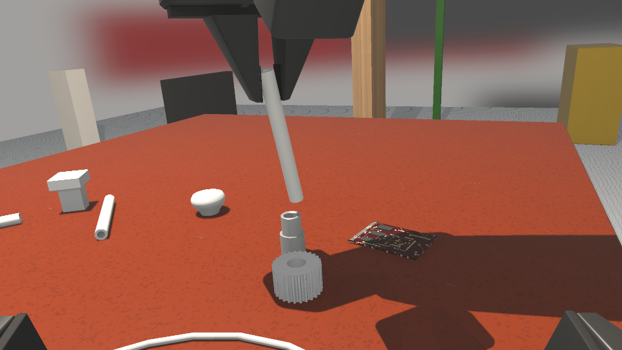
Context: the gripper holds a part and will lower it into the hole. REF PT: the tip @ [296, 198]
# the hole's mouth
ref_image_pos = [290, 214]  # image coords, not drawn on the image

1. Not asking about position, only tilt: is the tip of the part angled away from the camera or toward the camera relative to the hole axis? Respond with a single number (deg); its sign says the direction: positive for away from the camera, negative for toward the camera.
10

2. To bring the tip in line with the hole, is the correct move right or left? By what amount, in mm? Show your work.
Tip at [296, 198], hole at [290, 214]
Gap along the axis ≈ 12.8 mm
Pushed straight in, it lands at [297, 213]
Its miss has a component of 7.2 px right
Scale that way ≈ 1.23 px/mm
Offset = 7.2 / 1.23 = 5.9 mm
Final answer: 5.9 mm left

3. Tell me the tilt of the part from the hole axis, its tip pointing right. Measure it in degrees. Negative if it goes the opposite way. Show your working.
Tip at [296, 198]
50 mm back along its center line: [283, 143]
If it were straight, that would be at [292, 138]
The difference has a component of 9.3 px left
At about 1.33 px/mm, that's 9.3 / 1.33 = 7.0 mm
Its upper end leans asin(7.0 / 50) = 8° that way, so its tip points right
Final answer: 8
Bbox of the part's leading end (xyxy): [289, 195, 303, 202]
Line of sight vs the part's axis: 59°
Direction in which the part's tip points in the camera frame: [0.18, 0.86, 0.48]
